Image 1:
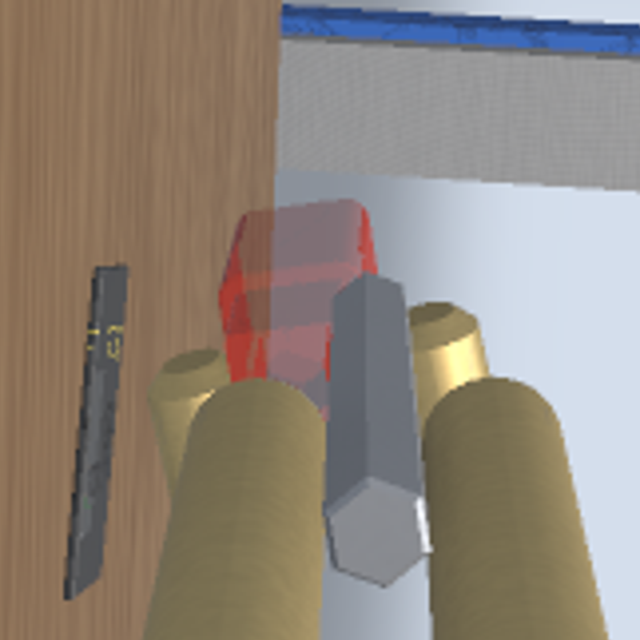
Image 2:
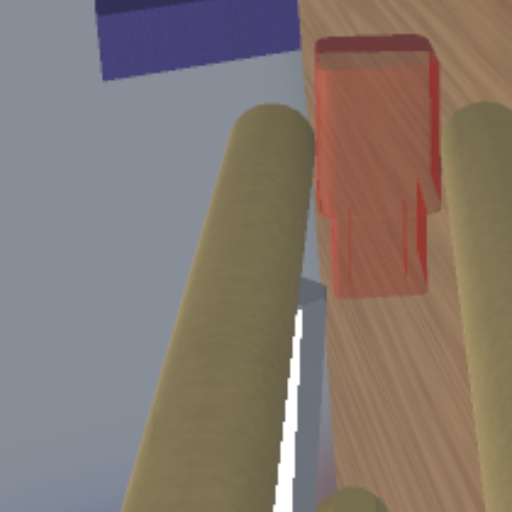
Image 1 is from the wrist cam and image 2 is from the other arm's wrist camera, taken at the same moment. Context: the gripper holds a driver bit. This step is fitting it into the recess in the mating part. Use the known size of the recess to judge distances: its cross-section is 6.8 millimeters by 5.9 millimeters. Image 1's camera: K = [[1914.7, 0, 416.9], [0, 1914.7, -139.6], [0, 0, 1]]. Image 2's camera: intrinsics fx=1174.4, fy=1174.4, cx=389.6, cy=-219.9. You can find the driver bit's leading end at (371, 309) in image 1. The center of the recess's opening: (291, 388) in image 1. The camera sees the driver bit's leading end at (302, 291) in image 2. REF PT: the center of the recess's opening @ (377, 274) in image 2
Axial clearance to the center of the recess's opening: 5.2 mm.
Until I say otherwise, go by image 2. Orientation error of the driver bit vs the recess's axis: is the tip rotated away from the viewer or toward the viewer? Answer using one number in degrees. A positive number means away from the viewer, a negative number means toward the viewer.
-8

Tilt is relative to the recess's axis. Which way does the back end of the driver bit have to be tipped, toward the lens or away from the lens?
Toward the lens

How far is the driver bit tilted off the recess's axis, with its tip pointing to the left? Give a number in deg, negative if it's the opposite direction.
-4

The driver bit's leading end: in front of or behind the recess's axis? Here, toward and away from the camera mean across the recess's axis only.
behind

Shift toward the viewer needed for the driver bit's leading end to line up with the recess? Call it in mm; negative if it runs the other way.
+7.9

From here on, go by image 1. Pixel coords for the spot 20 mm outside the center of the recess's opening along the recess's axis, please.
(271, 516)

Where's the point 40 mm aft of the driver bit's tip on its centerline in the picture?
(376, 500)

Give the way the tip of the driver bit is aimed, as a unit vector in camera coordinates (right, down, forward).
[-0.03, -0.04, 1.00]

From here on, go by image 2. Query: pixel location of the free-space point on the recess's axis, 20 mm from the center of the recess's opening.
(379, 459)

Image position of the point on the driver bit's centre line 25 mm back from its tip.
(292, 487)

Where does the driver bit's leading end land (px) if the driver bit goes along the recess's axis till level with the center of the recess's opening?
(301, 245)

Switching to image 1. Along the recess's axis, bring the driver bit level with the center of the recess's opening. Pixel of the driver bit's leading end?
(373, 282)
